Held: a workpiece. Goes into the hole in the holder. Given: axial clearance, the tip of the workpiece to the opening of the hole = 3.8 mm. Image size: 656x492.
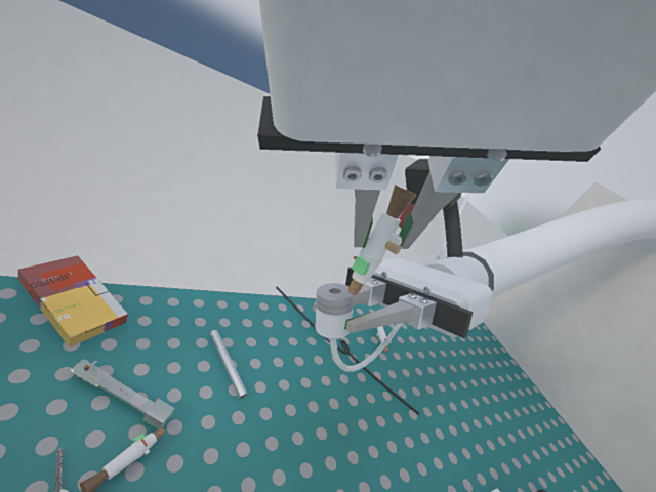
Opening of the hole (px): [335, 290]
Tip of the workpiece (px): [352, 293]
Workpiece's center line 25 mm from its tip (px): [374, 249]
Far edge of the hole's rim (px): [335, 288]
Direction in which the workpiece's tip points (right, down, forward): [-0.41, 0.87, 0.26]
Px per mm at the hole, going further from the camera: 0.9
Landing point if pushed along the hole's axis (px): [351, 299]
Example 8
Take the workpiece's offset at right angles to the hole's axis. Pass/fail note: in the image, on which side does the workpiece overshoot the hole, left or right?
Right
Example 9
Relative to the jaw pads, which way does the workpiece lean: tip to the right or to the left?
Left
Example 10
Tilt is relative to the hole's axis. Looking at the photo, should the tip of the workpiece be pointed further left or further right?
It should be pointed further right.
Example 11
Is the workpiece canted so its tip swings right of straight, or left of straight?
Left
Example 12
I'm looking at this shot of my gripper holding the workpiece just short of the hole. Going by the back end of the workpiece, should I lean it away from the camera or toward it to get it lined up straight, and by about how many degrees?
Toward the camera, 4°
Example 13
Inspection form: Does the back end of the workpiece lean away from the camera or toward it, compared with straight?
The back end leans 4° away from the camera.
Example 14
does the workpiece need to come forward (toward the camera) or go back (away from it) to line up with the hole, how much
back, 9 mm
